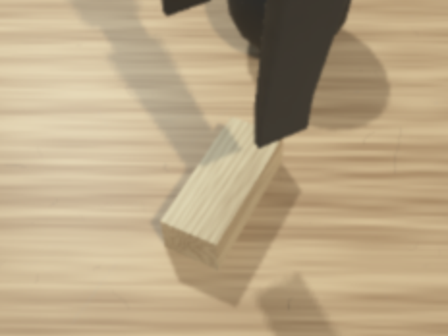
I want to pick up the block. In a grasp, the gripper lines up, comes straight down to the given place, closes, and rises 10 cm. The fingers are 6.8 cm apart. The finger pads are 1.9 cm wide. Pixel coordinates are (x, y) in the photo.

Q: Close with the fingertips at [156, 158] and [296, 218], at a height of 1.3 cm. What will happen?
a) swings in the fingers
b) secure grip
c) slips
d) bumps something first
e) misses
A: b
